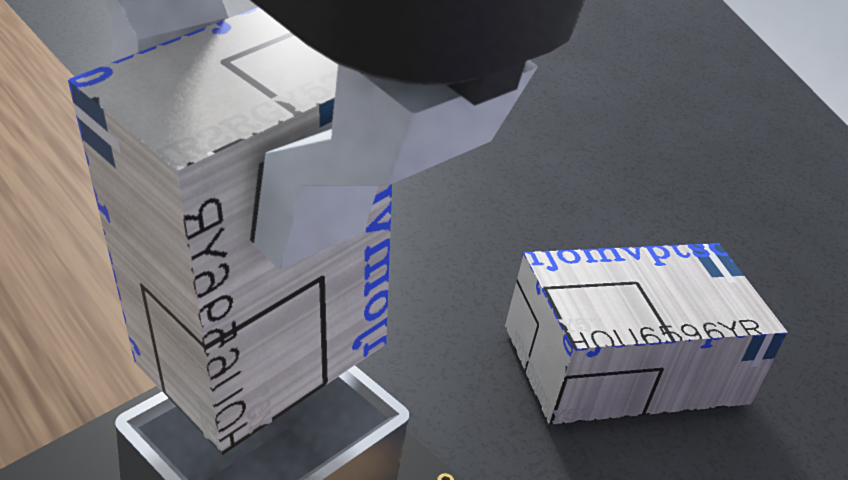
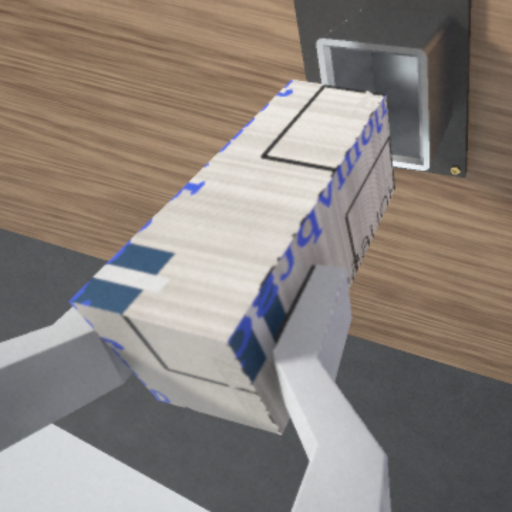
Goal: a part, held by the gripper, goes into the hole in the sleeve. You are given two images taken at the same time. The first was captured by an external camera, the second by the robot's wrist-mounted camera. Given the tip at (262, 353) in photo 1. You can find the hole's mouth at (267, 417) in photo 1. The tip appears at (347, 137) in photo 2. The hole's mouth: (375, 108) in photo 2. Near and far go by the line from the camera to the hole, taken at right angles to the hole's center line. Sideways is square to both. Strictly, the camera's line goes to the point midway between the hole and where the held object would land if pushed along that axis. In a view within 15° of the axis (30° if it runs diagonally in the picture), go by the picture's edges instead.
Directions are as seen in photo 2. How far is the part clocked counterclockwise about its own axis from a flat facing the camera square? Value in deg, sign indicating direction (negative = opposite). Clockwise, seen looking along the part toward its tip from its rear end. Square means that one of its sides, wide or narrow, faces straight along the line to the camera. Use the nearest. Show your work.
Across its tip, its midline runs from (304, 130) to (390, 145)
Square to the camera, that would run from (306, 113) to (386, 161)
So it's rolled about 31° counterclockwise
=> 31

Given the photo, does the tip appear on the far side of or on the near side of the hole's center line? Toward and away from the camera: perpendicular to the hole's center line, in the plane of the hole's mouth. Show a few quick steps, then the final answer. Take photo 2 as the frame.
Photo 2: tip at (347, 137), hole at (375, 108)
Photo 1: tip at (262, 353), hole at (267, 417)
Let g be the gap along the axis, d the offset away from photo 2's camera, and s the offset to the right in photo 2
s ≈ -1.6 mm
In photo 2 it looks 15.1 mm out along the axis: 0.64 g + 0.77 d + 0.01 s = 15.1
In photo 1 it looks -1.9 mm across the axis (right is positive): -1.0 d + 0.1 s = -1.9
Solving: g = 21.5 mm, d = 1.7 mm
=> Far side

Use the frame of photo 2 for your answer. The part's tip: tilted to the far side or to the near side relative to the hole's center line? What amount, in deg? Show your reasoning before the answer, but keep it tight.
Tip at (347, 137)
50 mm back along its center line: (265, 258)
If it were straight, that would be at (261, 244)
The difference has a component of 11.0 px to the far side
At about 2.17 px/mm, that's 11.0 / 2.17 = 5.1 mm
Its rear end leans asin(5.1 / 50) = 6° that way, so its tip points to the near side
=> Near side, 6 degrees

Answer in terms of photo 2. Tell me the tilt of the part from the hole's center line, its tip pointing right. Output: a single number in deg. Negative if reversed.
-4

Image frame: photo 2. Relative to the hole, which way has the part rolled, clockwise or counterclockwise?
Clockwise

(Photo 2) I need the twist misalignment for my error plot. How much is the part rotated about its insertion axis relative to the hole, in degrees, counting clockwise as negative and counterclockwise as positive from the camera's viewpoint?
-2°

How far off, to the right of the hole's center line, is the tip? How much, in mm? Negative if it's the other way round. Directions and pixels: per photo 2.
-1.6

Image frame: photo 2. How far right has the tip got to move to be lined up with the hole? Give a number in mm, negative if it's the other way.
1.6
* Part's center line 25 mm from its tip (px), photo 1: (255, 279)
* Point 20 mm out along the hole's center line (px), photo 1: (270, 361)
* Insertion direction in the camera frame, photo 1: [-0.14, 0.79, 0.60]
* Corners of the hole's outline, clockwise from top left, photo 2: (327, 49), (415, 59), (419, 161), (340, 149)
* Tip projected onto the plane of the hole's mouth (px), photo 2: (370, 108)
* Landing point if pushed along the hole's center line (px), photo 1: (259, 413)
